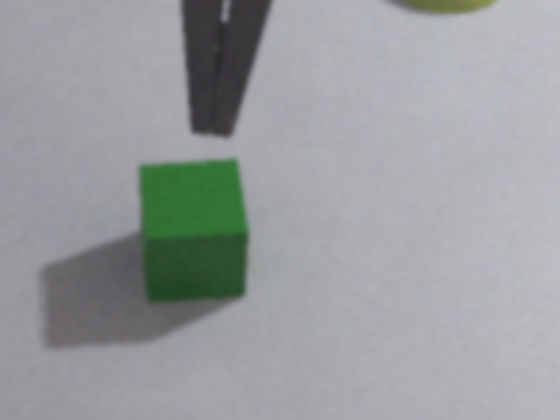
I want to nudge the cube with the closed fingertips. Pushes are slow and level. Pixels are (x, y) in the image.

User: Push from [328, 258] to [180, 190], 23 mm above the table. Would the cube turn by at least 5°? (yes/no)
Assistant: yes

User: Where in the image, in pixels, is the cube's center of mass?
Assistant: [192, 231]

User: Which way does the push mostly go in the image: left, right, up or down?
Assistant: left
